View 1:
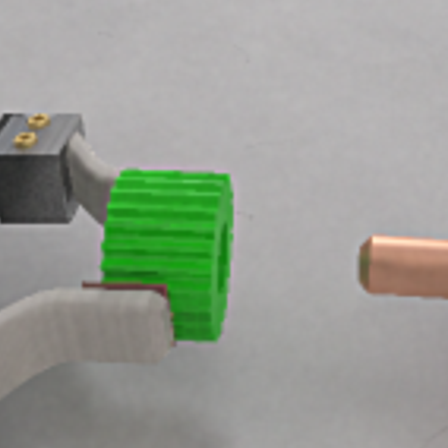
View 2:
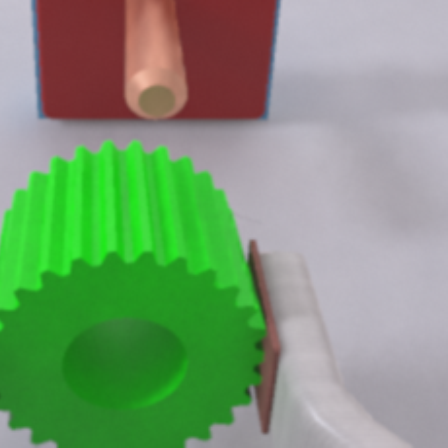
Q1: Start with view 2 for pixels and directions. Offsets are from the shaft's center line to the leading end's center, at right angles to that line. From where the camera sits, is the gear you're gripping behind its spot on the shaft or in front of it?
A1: Behind
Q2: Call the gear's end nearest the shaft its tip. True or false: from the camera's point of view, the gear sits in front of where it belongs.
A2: False
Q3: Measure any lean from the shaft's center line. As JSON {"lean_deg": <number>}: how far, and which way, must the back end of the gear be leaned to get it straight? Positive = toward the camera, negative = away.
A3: {"lean_deg": -3}
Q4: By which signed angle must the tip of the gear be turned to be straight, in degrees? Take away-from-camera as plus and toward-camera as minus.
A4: -3°
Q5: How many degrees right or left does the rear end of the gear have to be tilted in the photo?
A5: 3° left.
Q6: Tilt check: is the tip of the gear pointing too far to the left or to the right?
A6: left
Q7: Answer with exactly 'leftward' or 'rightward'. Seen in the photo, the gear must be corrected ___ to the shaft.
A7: rightward
